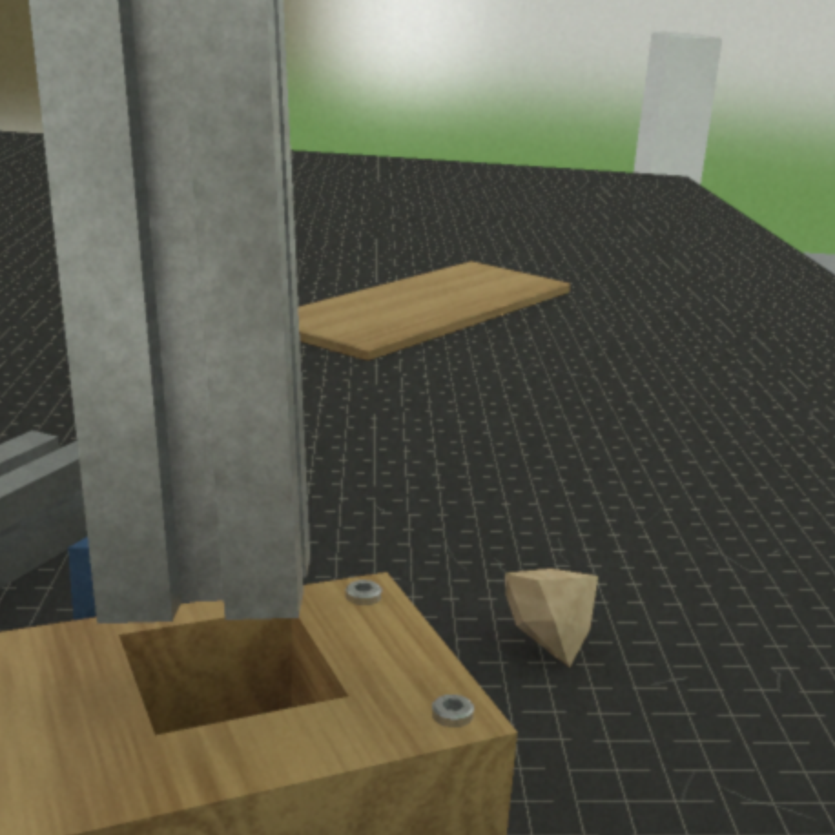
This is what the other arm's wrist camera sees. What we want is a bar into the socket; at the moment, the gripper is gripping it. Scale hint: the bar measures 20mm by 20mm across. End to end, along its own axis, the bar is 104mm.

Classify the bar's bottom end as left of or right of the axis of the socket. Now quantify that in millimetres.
left, 1.7 mm
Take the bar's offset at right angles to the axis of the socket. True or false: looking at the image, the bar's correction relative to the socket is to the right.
True
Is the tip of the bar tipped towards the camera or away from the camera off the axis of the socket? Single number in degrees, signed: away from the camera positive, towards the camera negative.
-10
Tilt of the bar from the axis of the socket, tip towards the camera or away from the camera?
towards
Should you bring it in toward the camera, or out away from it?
Out away from it
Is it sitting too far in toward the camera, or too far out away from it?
Too far in toward the camera
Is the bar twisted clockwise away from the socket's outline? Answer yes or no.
Yes
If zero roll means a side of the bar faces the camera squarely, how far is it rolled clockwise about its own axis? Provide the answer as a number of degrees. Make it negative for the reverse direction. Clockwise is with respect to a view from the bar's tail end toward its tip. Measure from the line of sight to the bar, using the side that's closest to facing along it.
9
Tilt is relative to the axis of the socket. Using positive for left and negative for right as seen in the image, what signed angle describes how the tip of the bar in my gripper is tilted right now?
-2°
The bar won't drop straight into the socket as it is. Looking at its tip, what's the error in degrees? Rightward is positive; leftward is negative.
+2°
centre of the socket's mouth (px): (230, 664)
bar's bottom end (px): (212, 587)
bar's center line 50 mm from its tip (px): (175, 97)
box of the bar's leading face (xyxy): [97, 556, 310, 623]
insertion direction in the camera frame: [-0.07, 0.89, 0.44]
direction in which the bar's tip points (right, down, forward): [0.00, 0.95, 0.30]
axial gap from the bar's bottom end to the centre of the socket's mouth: 13.4 mm
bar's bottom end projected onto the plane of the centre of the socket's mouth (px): (216, 689)
